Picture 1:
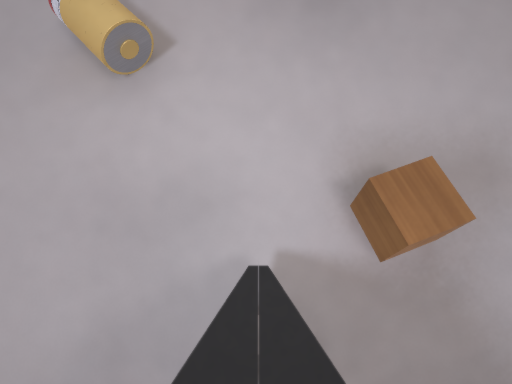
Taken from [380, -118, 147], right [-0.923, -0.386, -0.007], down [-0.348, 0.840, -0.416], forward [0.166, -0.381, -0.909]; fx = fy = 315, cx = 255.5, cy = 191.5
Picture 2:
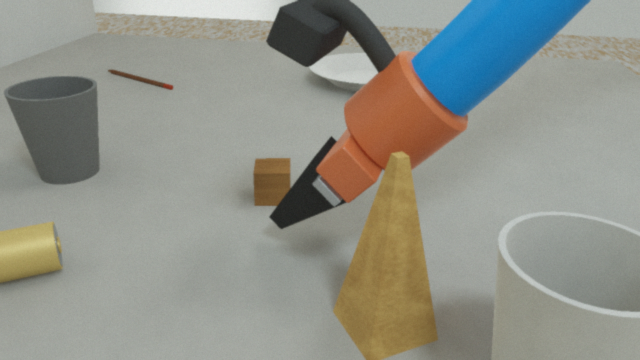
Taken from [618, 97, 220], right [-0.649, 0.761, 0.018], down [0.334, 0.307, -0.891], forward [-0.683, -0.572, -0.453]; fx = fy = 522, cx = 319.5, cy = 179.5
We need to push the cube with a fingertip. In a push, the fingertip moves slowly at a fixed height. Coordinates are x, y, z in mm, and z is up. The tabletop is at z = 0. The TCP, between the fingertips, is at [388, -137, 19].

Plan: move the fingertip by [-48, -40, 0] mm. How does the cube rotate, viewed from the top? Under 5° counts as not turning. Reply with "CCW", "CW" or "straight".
CCW

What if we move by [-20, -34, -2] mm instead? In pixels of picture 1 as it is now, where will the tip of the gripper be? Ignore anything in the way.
[332, 222]

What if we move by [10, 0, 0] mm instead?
[234, 268]

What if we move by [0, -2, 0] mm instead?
[260, 272]

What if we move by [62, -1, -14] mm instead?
[136, 229]
